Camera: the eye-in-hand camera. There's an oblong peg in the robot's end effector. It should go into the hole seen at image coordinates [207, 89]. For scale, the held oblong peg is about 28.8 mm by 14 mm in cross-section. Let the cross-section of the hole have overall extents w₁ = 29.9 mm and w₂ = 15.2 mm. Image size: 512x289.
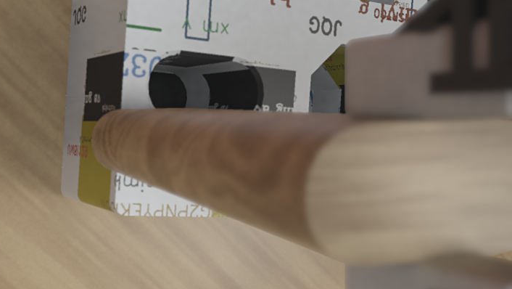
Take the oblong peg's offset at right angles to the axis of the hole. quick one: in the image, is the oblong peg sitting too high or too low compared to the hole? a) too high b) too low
b
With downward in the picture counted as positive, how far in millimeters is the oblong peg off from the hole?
+11 mm
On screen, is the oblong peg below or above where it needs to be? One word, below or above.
below
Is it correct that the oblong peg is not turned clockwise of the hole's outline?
Yes
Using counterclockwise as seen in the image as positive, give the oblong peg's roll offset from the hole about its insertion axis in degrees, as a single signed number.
5
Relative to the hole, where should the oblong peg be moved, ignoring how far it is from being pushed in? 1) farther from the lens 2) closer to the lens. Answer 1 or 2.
1
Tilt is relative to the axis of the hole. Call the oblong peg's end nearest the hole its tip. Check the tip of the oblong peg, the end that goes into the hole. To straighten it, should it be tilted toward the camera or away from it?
Toward the camera
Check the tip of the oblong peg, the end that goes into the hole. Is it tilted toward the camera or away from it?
Away from it
